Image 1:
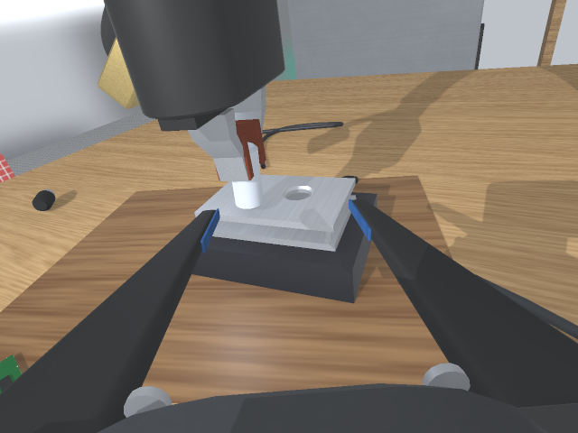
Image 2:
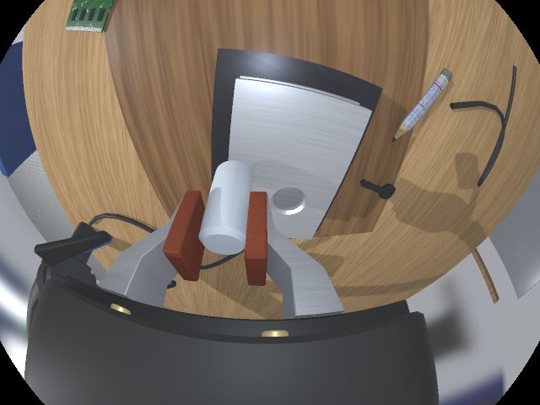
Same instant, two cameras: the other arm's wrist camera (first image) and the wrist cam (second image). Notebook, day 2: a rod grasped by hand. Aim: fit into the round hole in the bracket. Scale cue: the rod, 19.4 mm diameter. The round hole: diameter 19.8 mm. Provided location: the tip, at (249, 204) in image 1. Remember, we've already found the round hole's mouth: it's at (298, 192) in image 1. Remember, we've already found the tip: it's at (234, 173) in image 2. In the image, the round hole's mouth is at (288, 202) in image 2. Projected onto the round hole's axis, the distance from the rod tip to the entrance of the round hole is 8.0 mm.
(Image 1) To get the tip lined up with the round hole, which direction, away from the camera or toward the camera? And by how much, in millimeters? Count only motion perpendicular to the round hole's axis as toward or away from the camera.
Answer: Away, 21 mm

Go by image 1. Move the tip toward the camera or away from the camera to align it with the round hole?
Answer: Away

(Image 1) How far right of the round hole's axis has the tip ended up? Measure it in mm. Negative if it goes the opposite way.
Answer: -36
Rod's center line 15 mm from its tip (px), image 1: (247, 184)
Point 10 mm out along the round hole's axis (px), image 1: (296, 180)
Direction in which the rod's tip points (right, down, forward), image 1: [0.06, 0.85, 0.52]
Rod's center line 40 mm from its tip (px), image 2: (223, 240)
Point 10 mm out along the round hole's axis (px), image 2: (290, 213)
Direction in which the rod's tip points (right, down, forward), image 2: [-0.02, -0.73, 0.68]
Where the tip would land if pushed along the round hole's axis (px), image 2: (236, 165)
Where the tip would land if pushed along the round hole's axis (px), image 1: (252, 214)

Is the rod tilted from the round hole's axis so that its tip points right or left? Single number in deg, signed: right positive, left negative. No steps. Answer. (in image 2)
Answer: -1

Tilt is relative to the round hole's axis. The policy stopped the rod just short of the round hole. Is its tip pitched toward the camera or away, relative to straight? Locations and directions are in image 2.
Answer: Its tip is pitched toward the camera.

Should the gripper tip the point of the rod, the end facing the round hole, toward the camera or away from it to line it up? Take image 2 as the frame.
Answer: Away from it
